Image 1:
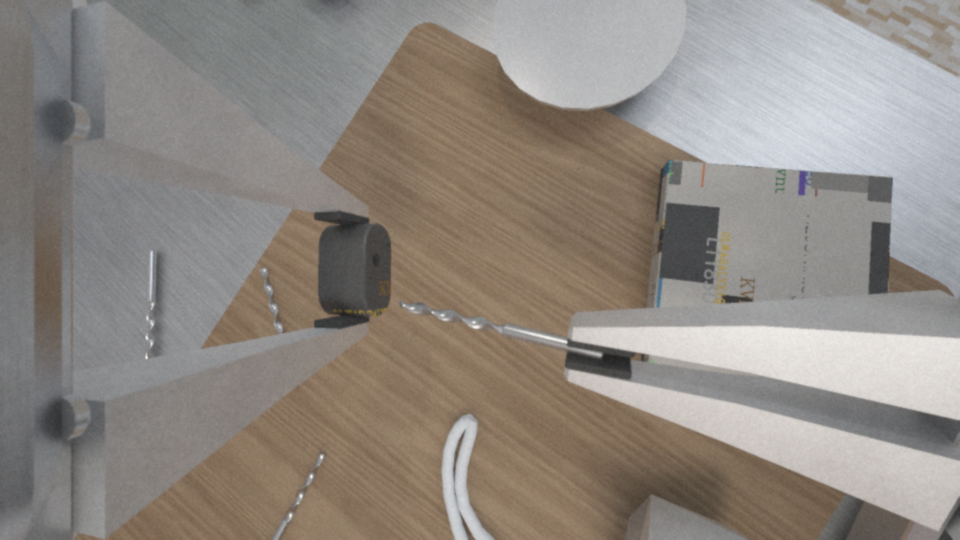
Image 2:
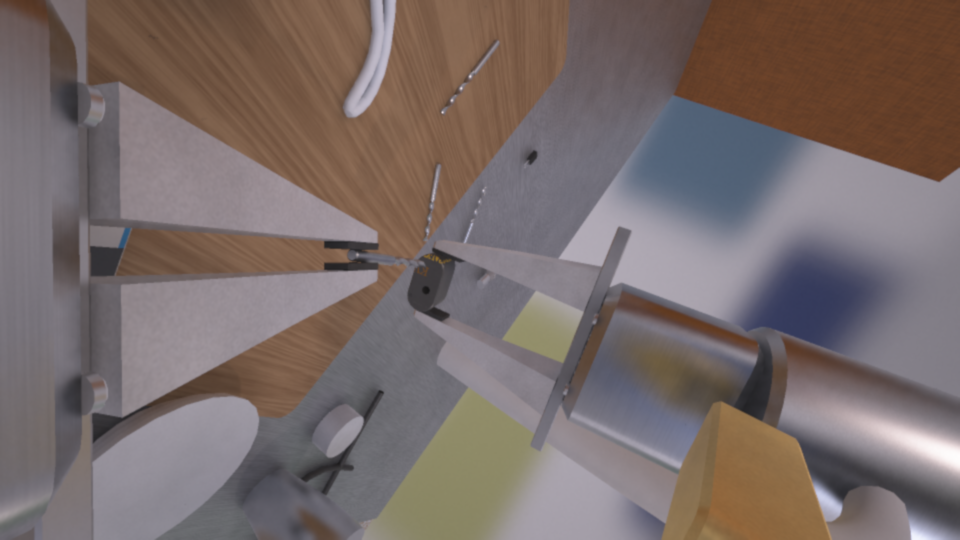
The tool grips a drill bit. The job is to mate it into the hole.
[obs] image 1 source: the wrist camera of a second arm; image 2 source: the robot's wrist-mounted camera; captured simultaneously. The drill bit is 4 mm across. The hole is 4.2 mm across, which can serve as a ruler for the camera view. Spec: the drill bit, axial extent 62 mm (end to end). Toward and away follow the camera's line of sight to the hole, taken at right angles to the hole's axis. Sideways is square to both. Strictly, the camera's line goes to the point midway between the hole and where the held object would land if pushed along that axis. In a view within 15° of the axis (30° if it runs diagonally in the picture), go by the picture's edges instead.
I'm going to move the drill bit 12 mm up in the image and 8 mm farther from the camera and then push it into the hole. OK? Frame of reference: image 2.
No. That move goes the wrong way. Tilt the drill bit's tail end 9° down in the image and 6° farther from the camera, pivoting on its leading end. Shift the drill bit 12 mm down in the image and 8 mm farther from the camera. Then guide it straight in.

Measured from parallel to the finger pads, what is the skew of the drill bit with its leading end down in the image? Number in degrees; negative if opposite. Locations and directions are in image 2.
+4
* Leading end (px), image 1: (400, 304)
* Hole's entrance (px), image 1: (376, 260)
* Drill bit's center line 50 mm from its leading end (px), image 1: (559, 342)
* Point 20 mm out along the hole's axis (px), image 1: (433, 259)
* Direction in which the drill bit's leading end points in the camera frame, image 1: [-0.94, -0.19, 0.30]
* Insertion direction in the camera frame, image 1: [-0.94, 0.00, 0.33]
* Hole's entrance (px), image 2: (425, 290)
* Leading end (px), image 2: (423, 264)
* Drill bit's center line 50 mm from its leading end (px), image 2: (370, 257)
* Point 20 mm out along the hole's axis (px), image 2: (408, 299)
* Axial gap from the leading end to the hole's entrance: 8 mm
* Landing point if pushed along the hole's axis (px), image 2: (429, 262)
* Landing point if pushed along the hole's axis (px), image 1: (380, 303)

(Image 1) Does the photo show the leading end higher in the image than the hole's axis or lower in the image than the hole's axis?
Lower

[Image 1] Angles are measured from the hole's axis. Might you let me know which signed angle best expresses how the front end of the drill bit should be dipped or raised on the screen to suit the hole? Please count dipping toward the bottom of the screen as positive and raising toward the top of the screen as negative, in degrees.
+11°

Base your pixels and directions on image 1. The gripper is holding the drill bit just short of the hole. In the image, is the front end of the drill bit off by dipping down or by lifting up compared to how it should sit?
up
